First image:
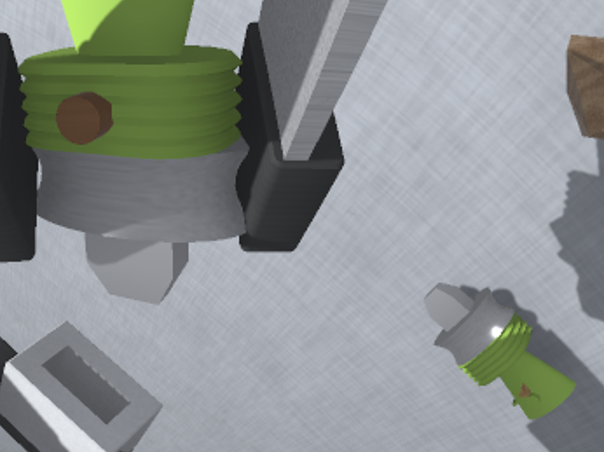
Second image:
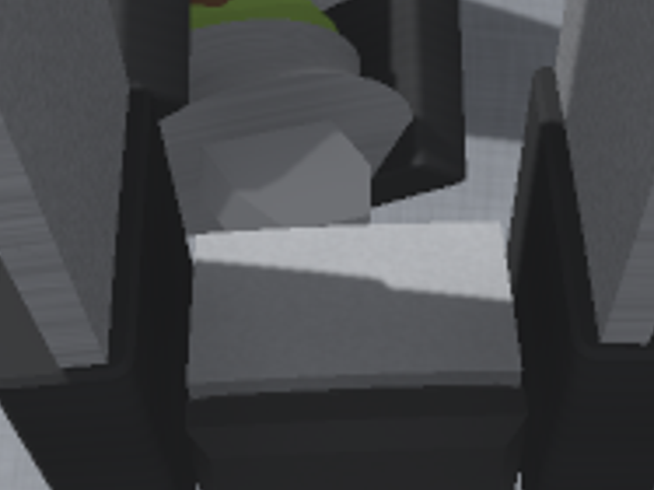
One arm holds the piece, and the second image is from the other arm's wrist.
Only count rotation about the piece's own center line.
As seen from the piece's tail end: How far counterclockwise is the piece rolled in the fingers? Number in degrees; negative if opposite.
-27
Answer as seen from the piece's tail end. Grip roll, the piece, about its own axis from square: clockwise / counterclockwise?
Clockwise
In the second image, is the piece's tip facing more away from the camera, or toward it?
Toward
